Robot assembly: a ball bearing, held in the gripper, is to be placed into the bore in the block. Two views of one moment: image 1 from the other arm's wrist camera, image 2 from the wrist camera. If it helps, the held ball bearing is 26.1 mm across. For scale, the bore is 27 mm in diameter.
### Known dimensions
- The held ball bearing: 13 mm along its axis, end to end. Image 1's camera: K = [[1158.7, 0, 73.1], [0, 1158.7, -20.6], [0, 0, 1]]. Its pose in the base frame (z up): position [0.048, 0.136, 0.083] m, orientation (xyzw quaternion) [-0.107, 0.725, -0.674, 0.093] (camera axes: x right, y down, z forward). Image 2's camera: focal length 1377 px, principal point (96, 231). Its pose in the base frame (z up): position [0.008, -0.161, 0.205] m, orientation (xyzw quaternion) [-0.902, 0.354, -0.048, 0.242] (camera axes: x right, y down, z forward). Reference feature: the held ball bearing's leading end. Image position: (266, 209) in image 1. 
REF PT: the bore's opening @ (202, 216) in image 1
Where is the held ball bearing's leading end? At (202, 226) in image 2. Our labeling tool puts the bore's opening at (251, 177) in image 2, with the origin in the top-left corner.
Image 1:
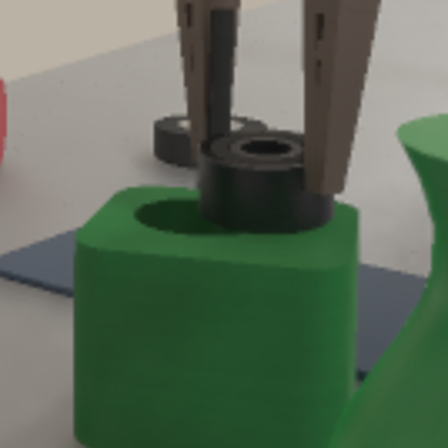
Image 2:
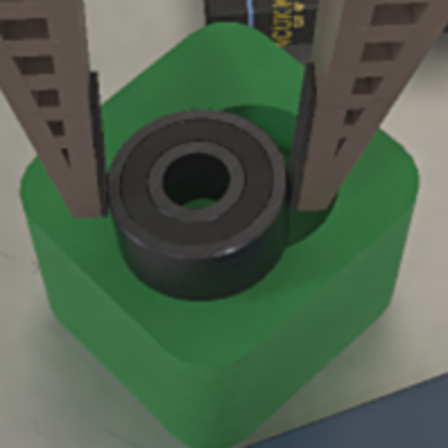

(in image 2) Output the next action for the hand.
Tilt the ball bearing's tail end 3 deg to the right and 4 deg nearer to the camera, pivoting on its leading end. Move the ball bearing 7.5 mm to the right and 9.8 mm further from the camera. Then guide it straight in.
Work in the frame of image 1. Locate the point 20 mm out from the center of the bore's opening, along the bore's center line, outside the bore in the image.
(203, 115)
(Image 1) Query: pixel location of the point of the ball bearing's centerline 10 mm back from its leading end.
(266, 160)
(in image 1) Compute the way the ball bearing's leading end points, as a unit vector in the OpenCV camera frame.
[0.02, 0.99, 0.16]
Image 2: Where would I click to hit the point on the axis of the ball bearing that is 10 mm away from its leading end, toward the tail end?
(197, 190)
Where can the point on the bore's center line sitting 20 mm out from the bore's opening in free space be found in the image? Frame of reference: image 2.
(253, 106)
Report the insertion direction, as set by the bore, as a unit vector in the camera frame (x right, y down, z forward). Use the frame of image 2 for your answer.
[0.09, 0.47, 0.88]
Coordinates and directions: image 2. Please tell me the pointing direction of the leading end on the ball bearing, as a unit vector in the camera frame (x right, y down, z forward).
[0.14, 0.53, 0.84]
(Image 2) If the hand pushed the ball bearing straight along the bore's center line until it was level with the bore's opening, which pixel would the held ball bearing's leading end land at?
(202, 232)
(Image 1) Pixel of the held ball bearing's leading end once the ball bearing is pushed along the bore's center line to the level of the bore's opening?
(265, 219)
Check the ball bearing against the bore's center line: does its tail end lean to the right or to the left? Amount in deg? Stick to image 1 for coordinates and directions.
Left, 1 deg
